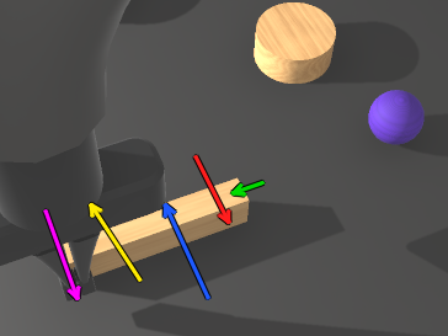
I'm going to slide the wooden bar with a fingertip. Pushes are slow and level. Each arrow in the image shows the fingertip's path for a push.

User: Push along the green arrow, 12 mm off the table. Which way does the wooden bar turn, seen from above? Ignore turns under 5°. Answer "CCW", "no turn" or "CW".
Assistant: no turn
